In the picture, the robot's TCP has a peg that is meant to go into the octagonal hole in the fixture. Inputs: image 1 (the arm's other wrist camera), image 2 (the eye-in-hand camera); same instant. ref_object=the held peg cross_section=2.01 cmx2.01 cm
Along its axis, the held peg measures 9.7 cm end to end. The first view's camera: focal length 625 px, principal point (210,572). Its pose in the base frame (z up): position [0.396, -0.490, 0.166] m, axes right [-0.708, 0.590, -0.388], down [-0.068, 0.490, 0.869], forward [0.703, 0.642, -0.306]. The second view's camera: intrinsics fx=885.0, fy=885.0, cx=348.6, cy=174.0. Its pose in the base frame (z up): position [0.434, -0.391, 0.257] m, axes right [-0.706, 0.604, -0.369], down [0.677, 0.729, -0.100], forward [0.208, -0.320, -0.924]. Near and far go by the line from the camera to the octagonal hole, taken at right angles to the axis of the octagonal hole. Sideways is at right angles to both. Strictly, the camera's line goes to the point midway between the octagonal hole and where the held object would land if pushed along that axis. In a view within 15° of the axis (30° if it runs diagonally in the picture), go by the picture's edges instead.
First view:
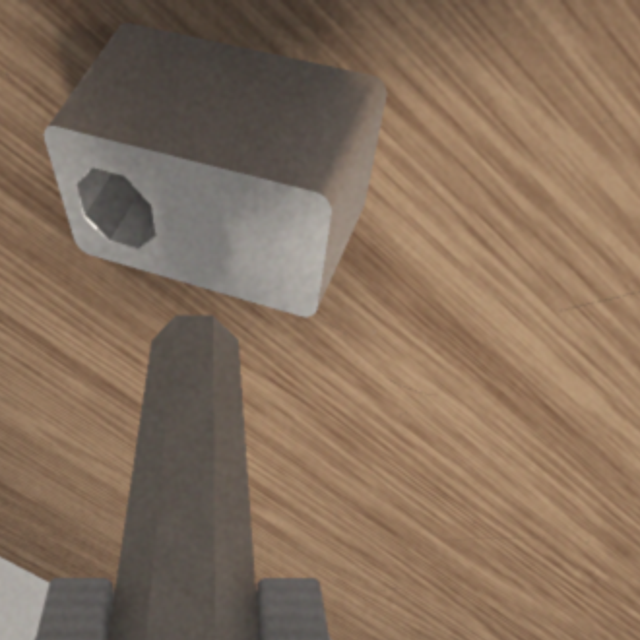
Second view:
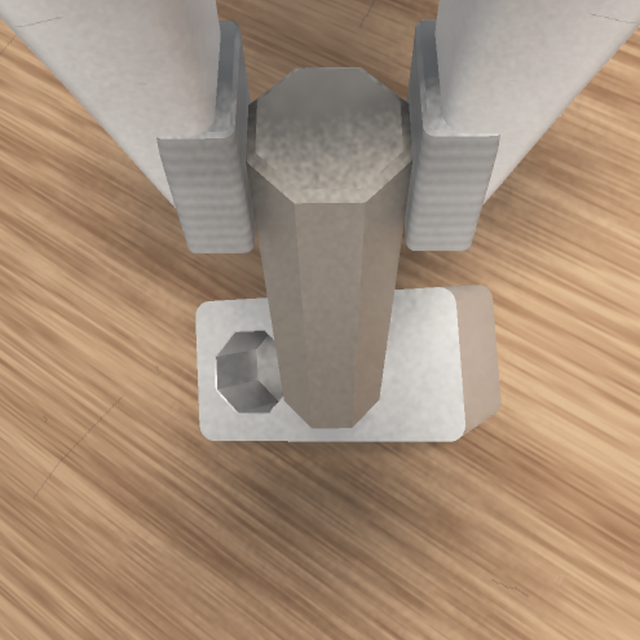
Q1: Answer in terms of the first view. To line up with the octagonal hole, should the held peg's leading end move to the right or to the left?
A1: Left
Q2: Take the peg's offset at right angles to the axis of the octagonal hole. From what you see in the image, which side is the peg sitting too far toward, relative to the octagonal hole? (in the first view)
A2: The right
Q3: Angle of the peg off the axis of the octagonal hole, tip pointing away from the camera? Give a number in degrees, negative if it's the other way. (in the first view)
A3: +32.6
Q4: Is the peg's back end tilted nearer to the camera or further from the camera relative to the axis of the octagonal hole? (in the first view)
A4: Nearer
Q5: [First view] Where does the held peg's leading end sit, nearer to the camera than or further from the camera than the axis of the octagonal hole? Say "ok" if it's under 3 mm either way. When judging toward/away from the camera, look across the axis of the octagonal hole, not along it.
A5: Nearer
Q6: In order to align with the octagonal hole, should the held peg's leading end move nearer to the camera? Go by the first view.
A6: No
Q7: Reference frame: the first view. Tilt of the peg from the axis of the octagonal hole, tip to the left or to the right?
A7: Left
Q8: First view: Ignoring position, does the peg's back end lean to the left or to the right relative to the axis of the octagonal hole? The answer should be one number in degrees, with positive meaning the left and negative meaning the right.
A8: -7.5
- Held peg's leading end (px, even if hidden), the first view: (195,355)
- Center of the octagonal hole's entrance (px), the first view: (116,211)
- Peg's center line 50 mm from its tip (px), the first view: (190,485)
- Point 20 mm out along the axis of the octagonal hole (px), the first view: (82,265)
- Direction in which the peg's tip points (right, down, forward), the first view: [0.00, -0.71, 0.70]
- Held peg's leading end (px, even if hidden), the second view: (331,383)
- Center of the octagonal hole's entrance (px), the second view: (251,372)
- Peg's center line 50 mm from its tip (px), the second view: (330,286)
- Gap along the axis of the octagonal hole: 36.2 mm
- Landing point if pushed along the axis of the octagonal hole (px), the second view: (387,366)
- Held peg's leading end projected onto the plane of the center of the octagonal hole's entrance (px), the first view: (251,246)
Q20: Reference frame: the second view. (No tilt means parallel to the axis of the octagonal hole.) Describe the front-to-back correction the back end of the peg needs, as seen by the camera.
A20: Leaning away from the camera
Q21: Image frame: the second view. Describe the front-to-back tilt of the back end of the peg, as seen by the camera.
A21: Leaning toward the camera
